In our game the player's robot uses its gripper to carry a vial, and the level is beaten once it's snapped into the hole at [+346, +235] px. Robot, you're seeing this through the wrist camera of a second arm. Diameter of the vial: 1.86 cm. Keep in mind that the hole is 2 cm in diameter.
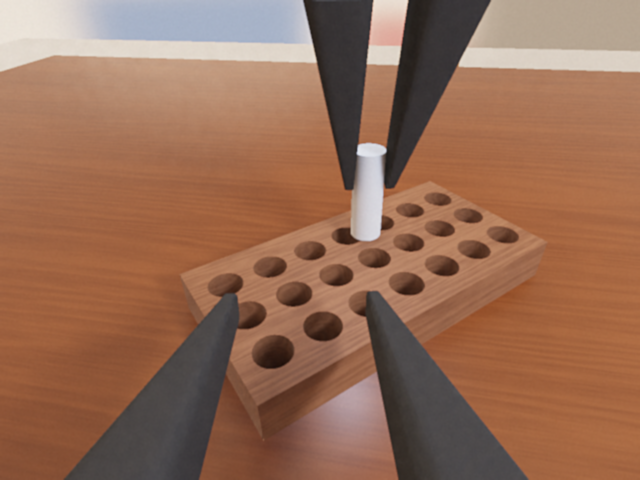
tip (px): [365, 233]
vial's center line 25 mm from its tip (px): [367, 199]
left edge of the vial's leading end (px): [352, 233]
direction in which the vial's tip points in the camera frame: [0.02, 0.82, 0.57]
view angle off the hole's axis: 55.1°
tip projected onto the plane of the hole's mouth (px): [365, 236]
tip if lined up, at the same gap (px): [346, 233]

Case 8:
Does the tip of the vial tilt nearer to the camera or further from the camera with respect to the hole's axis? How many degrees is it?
0.6° nearer
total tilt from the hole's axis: 0.8°
